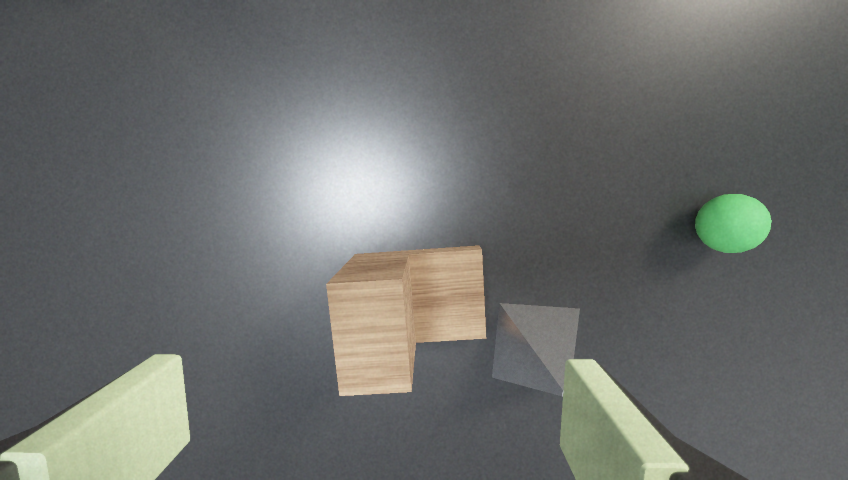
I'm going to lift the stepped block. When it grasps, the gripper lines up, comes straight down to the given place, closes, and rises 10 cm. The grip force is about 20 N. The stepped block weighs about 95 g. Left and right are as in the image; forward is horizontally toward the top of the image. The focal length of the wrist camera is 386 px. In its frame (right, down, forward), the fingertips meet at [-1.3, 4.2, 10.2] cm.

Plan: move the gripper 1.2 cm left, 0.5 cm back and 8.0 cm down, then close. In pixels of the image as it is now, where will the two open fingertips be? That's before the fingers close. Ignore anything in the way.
[269, 310] and [478, 312]

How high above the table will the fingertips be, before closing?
6.2 cm

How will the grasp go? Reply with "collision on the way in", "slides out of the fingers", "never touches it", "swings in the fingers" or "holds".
holds

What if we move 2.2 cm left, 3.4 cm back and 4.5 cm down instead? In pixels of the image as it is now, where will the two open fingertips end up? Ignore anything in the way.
[210, 411] and [460, 414]
